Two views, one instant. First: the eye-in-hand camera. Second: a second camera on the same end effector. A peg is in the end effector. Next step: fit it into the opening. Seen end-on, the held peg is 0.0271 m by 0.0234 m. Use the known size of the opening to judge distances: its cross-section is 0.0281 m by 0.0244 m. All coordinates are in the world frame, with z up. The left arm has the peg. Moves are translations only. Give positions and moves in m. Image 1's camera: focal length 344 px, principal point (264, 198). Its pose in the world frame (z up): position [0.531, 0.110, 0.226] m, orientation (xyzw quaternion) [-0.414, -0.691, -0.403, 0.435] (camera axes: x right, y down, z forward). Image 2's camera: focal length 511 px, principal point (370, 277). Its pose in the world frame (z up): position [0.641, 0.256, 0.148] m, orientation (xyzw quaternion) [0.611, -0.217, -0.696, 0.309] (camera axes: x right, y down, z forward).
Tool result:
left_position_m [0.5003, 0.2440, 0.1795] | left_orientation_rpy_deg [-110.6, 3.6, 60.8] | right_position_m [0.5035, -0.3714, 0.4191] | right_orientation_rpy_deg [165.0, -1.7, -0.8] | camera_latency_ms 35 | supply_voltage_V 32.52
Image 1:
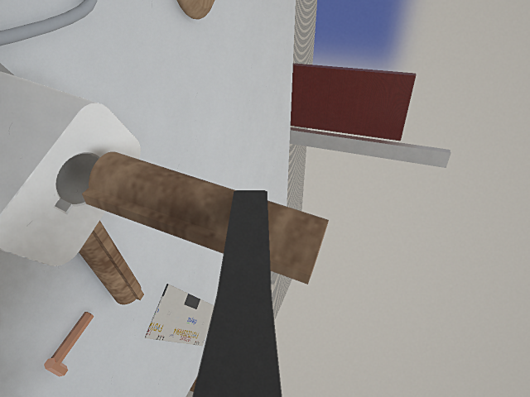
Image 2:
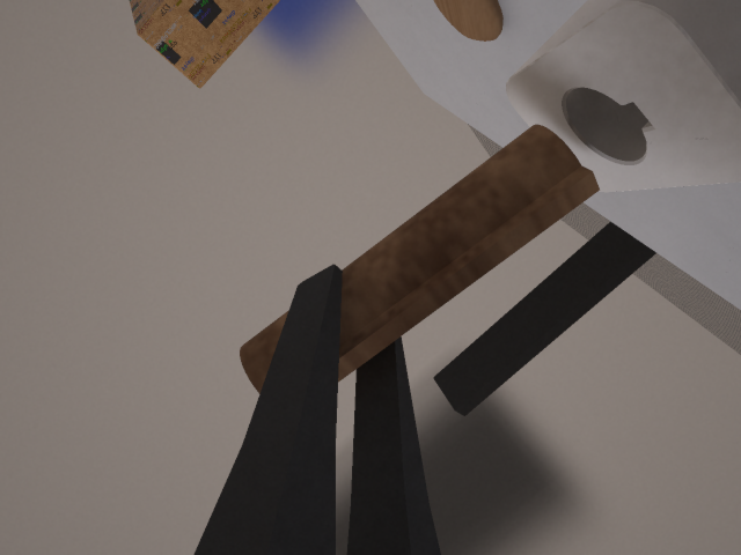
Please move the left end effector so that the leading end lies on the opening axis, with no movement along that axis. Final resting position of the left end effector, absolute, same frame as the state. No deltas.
[0.5061, 0.2433, 0.1786]

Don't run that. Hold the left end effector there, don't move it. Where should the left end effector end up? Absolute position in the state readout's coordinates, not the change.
[0.5003, 0.2440, 0.1795]
